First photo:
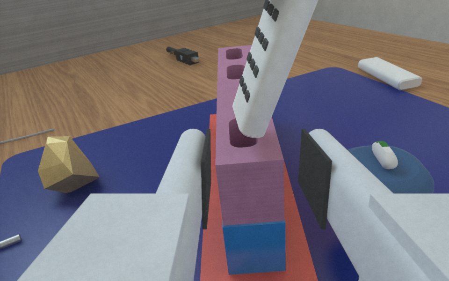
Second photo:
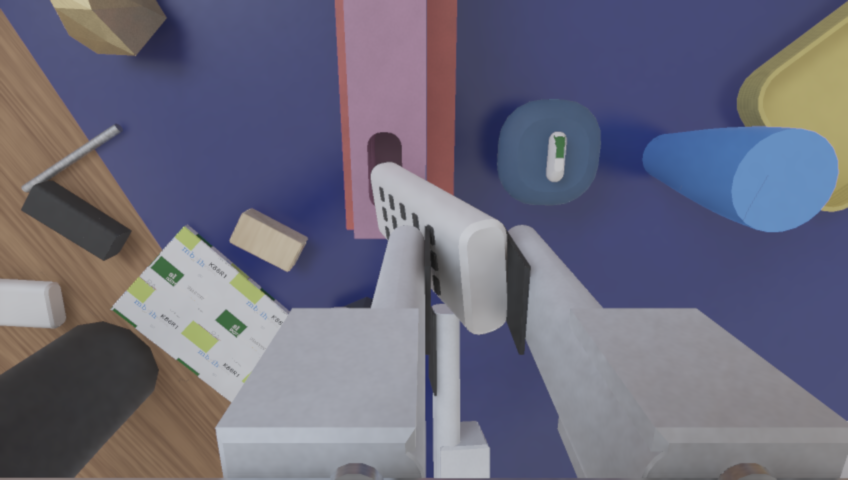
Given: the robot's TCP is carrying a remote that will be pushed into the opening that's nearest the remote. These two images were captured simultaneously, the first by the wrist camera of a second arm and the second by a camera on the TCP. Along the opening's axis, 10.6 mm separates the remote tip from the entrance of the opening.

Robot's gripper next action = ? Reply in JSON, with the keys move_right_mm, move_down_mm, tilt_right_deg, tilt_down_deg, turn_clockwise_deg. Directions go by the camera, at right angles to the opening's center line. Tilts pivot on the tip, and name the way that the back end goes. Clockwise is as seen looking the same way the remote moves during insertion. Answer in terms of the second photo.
{"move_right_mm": -2.2, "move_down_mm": -9.8, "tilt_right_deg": -21, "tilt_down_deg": -3, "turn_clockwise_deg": 7}
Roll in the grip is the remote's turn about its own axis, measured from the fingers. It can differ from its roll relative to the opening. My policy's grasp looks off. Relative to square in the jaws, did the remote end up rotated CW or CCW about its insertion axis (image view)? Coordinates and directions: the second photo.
CCW
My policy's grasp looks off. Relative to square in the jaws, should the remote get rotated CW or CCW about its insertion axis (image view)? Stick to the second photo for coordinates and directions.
CW
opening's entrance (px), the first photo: (242, 131)
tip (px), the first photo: (246, 121)
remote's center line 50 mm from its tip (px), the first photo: (283, 20)
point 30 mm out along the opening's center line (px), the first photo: (238, 77)
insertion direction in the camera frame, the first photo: [0.09, 0.86, 0.51]
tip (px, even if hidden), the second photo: (388, 199)
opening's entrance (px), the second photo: (385, 171)
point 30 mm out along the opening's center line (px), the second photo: (378, 183)
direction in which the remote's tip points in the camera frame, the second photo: [-0.35, -0.32, 0.88]
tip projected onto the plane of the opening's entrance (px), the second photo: (390, 194)
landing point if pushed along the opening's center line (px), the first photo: (248, 140)
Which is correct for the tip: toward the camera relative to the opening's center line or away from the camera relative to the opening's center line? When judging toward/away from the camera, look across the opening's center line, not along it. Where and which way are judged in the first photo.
toward
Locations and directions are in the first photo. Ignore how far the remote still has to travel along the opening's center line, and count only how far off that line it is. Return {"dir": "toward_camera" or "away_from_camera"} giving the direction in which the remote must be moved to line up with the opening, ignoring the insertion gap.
{"dir": "away_from_camera"}
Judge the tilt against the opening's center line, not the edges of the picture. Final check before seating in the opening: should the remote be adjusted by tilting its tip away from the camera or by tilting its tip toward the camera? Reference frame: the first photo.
It should be adjusted by tilting its tip 2° toward the camera.
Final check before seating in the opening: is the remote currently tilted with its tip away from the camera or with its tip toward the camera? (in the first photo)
It is tilted with its tip 2° away from the camera.
